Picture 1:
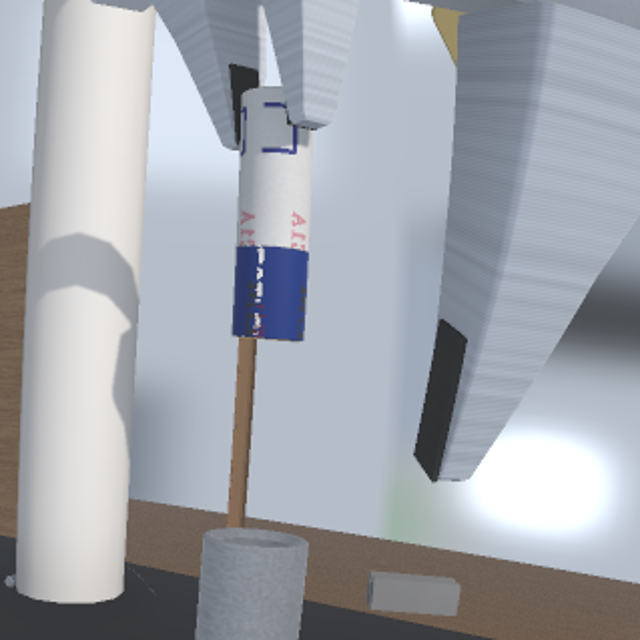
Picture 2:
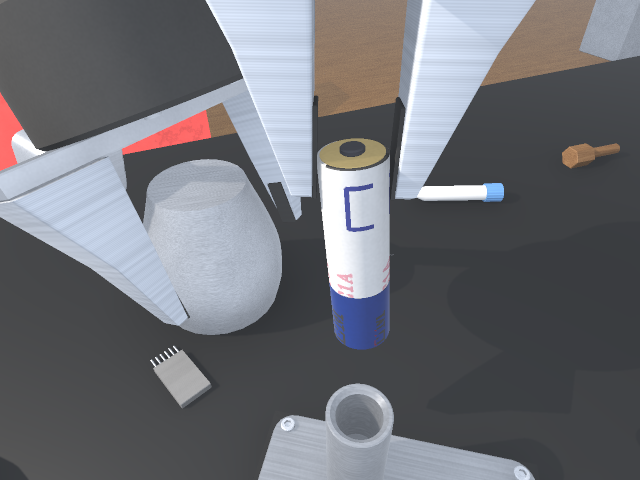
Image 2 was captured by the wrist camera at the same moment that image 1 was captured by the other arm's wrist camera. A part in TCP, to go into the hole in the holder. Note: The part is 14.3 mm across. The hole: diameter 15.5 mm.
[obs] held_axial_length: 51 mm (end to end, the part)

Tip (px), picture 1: (267, 339)
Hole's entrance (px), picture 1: (256, 537)
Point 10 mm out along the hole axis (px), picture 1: (260, 488)
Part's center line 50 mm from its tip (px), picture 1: (277, 96)
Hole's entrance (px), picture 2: (359, 413)
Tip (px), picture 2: (361, 328)
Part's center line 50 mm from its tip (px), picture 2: (352, 152)
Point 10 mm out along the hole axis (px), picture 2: (360, 396)
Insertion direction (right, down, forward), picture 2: [0.02, 0.77, 0.63]
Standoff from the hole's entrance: 39.8 mm
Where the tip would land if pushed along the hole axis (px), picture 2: (356, 408)
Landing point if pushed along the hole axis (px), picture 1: (253, 538)
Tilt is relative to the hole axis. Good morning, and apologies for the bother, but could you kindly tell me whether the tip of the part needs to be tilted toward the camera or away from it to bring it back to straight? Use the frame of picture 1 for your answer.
Toward
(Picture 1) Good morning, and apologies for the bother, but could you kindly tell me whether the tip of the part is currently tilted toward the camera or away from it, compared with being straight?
Away
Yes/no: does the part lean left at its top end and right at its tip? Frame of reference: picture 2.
yes
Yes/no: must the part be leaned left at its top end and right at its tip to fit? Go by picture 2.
no
